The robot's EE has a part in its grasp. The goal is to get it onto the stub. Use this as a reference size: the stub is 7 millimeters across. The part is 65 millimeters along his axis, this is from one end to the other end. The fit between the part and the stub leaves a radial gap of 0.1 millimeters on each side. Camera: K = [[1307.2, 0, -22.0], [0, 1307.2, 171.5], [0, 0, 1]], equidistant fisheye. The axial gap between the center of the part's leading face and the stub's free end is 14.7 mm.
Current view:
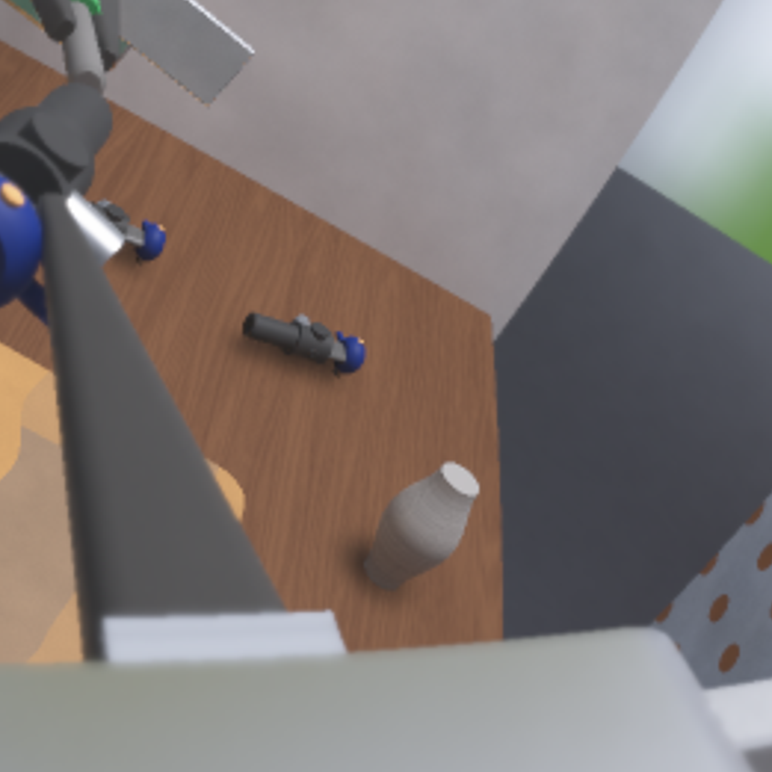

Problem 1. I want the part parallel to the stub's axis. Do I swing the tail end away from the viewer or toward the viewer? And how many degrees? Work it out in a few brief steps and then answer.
Leading end at [76, 118]
30 mm back along its center line: [29, 171]
If it were straight, that would be at [86, 183]
The difference has a component of 17.8 px toward the viewer
At about 6.32 px/mm, that's 17.8 / 6.32 = 2.8 mm
Its tail end leans asin(2.8 / 30) = 5° that way, so its leading end points away from the viewer
Answer: 5° away

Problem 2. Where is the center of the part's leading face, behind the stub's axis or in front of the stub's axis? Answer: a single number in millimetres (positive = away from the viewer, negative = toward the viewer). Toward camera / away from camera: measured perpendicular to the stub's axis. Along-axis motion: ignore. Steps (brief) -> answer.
Leading end at [76, 118], stub at [87, 84]
Gap along the axis ≈ 14.7 mm
Pushed straight on, it lands at [72, 92]
Its miss has a component of 6.0 px away from the viewer
Scale that way ≈ 5.32 px/mm
Offset = 6.0 / 5.32 = 1.1 mm
Answer: 1.1

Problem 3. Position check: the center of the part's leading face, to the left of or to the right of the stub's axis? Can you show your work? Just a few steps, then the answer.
Leading end at [76, 118], stub at [87, 84]
Gap along the axis ≈ 14.7 mm
Pushed straight on, it lands at [72, 92]
Its miss has a component of 15.8 px to the left
Scale that way ≈ 5.57 px/mm
Offset = 15.8 / 5.57 = 2.8 mm
Answer: left

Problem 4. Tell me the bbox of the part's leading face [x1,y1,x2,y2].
[41, 82, 113, 153]

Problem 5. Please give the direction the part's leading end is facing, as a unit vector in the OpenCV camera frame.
[0.30, -0.30, 0.91]

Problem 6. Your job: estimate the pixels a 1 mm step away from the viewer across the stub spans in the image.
5.3

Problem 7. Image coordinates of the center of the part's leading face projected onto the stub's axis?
[92, 109]
